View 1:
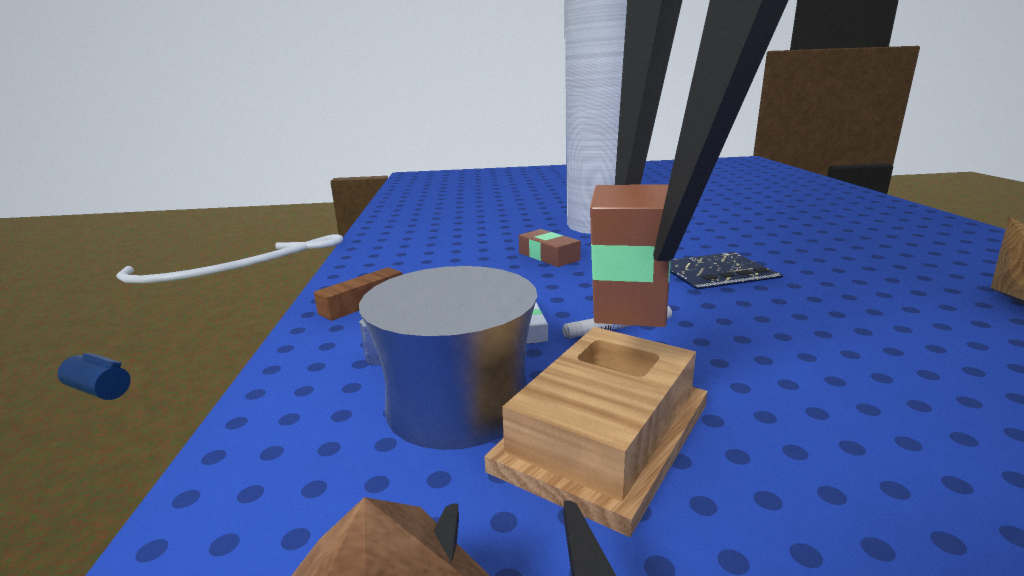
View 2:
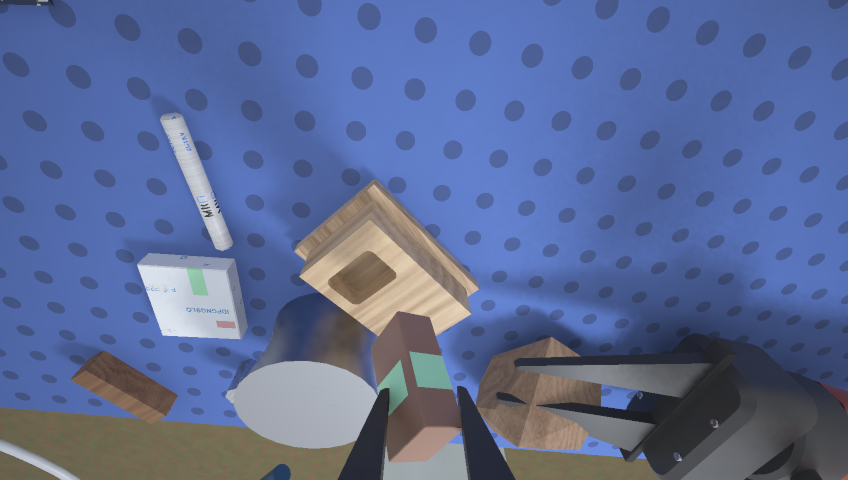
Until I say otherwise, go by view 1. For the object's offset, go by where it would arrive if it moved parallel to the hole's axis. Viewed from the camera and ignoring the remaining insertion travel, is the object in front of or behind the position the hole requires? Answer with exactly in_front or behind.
in_front

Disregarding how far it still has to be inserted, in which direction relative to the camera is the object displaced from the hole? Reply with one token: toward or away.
toward

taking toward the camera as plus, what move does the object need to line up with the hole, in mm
-19.3 mm

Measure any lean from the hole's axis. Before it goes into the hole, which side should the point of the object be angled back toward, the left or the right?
It should be angled back toward the left.

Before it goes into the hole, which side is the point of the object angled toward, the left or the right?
It's angled toward the right.

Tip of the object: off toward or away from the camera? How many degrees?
Away, 14°

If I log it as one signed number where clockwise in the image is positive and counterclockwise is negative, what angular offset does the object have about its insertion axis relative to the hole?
-20°

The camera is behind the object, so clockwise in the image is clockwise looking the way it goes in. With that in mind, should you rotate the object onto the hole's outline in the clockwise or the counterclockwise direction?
Rotate it in the clockwise direction.

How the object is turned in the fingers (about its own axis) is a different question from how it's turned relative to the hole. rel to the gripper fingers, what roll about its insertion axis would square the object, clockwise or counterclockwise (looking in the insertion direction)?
counterclockwise

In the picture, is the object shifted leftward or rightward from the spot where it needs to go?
It's shifted rightward.

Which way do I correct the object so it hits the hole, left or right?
left
